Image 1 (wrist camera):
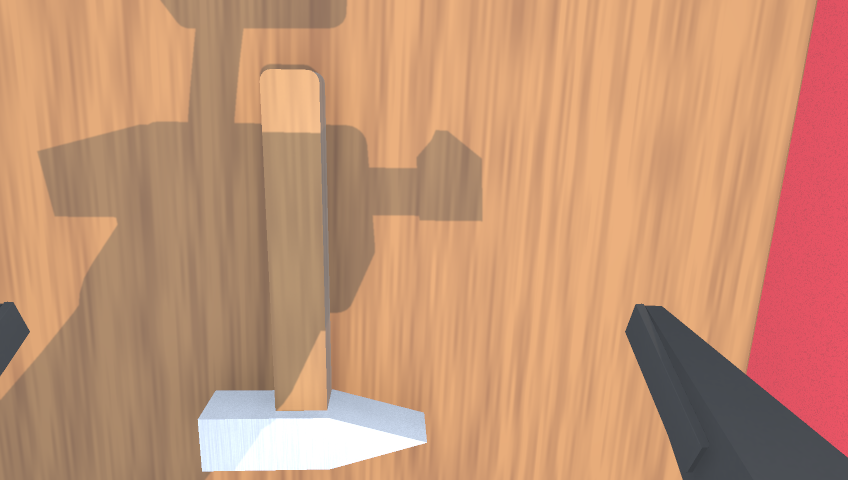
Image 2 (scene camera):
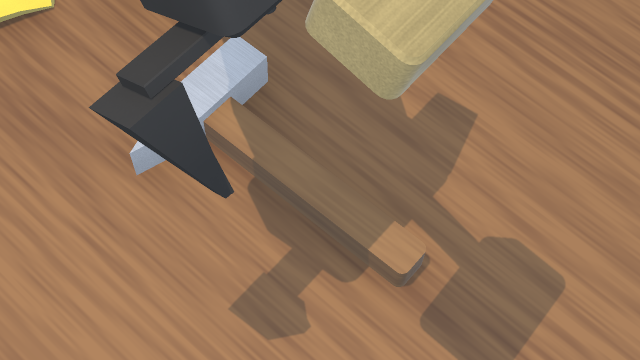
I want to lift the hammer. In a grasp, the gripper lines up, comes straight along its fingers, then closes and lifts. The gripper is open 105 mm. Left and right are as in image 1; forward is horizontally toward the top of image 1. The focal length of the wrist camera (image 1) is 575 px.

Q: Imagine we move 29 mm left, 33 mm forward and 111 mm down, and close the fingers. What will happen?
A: The fingers miss it, and close on air.
